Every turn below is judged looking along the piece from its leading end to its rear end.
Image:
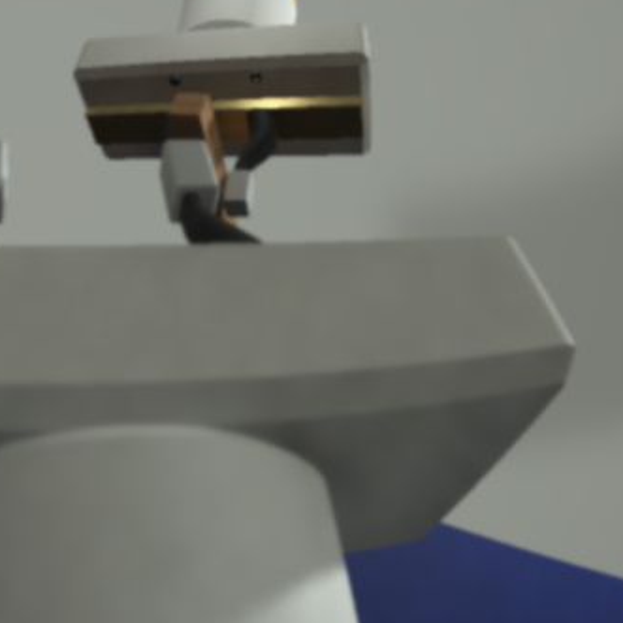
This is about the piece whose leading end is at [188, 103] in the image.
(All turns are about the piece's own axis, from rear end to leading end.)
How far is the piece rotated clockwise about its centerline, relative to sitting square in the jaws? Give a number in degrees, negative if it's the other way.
8
